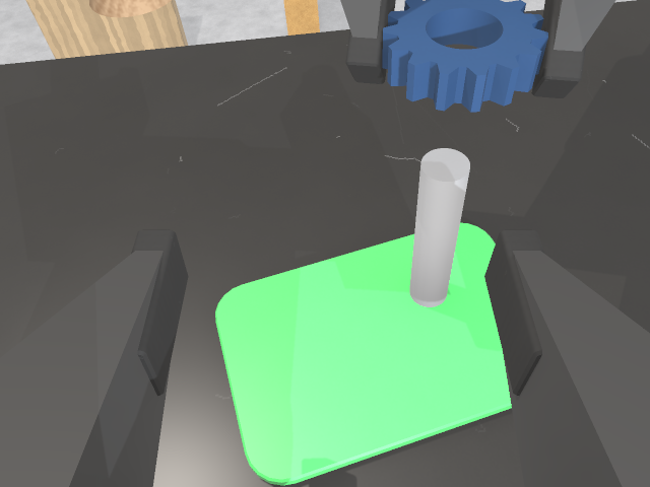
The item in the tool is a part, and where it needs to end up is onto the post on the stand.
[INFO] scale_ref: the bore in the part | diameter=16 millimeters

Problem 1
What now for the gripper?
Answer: It's lined up and straight, so guide it straight on.
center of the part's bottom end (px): (458,64)
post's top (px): (445,164)
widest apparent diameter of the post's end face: 49 px
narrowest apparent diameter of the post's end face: 33 px
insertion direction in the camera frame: [0.07, 0.62, 0.78]
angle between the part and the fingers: 50 degrees
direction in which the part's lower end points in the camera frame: [0.07, 0.62, 0.78]
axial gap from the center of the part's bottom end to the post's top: 29 mm
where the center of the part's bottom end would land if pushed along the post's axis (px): (445,161)
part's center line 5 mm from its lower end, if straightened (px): (461,43)
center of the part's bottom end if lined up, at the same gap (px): (458,67)
